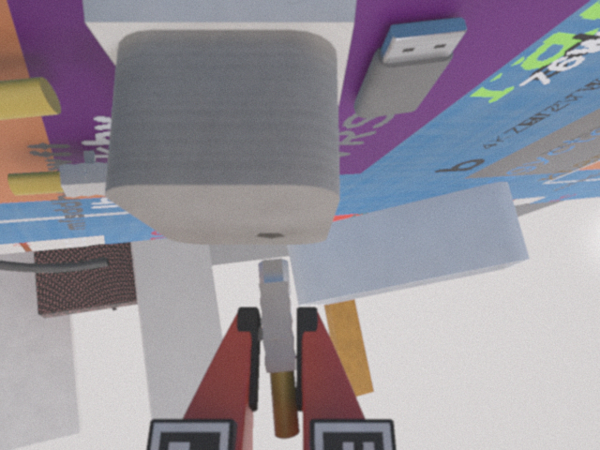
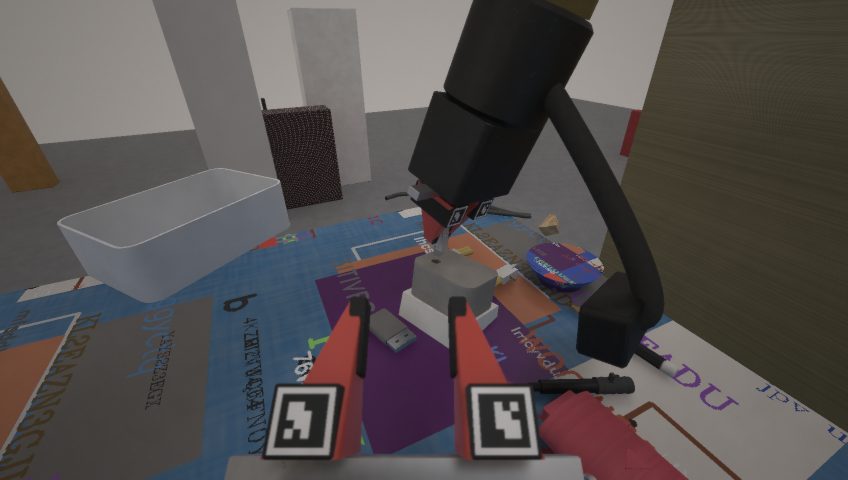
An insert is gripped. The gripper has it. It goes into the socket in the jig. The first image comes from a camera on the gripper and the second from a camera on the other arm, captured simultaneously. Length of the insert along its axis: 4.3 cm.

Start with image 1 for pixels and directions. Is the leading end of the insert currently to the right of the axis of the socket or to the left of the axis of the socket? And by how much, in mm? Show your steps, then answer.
Tip at [272, 260], socket at [270, 235]
Gap along the axis ≈ 7.2 mm
Pushed straight in, it lands at [273, 234]
Its miss has a component of 2.7 px to the right
Scale that way ≈ 3.69 px/mm
Offset = 2.7 / 3.69 = 0.7 mm
=> right, 0.7 mm
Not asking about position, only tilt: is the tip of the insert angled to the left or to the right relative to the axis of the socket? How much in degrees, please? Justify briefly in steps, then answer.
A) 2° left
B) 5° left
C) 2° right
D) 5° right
Tip at [272, 260]
30 mm back along its center line: [282, 377]
If it were straight, that would be at [271, 378]
The difference has a component of 11.1 px to the right
At about 3.95 px/mm, that's 11.1 / 3.95 = 2.8 mm
Its tail end leans asin(2.8 / 30) = 5° that way, so its tip points to the left
=> B
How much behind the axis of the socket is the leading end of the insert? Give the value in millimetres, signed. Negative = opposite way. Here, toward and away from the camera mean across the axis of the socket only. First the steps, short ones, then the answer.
Image 1: tip at [272, 260], socket at [270, 235]
Image 2: tip at [438, 254], socket at [435, 261]
Let g be the gap along the axis, d the offset away from image 1's camera, and s the offset to the right in image 1
s ≈ 0.7 mm
In image 1 it looks 6.7 mm out along the axis: 0.98 g + 0.19 d = 6.7
In image 2 it looks 1.0 mm across the axis (right is positive): -0.76 d - 0.65 s = 1.0
Solving: g = 7.2 mm, d = -1.9 mm
=> -1.9
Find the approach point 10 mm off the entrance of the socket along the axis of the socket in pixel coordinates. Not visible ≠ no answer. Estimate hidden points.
[269, 272]
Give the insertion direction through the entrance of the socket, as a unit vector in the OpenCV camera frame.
[0.00, -0.98, 0.20]
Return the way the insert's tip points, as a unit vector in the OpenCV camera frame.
[-0.09, -0.98, 0.19]
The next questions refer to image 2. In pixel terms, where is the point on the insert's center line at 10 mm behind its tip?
[438, 243]
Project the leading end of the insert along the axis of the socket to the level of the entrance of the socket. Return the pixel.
[436, 262]
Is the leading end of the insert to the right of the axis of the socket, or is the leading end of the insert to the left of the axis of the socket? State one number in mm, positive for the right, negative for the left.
+1.0
